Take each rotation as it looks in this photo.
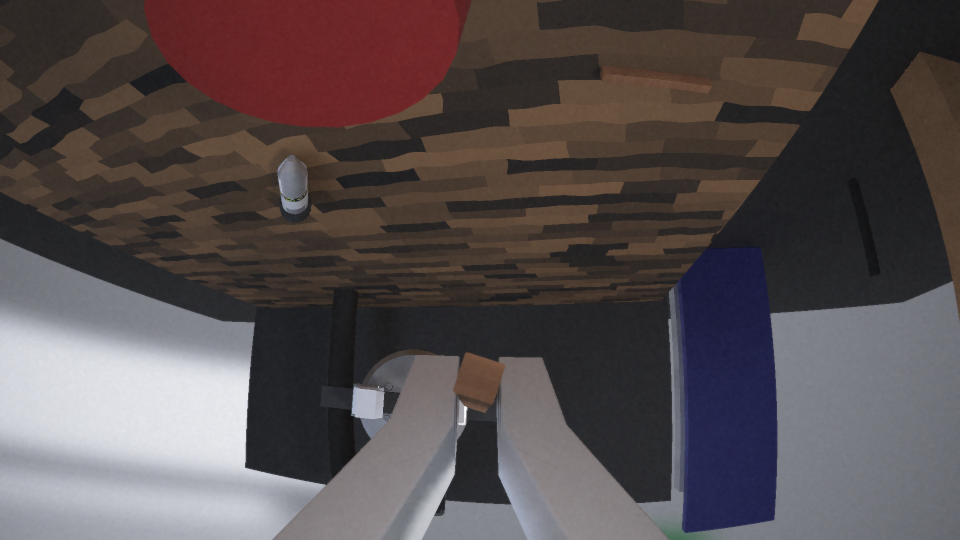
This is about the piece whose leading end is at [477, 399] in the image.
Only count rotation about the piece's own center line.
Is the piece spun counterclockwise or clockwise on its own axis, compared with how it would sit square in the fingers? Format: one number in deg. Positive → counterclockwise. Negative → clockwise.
-17
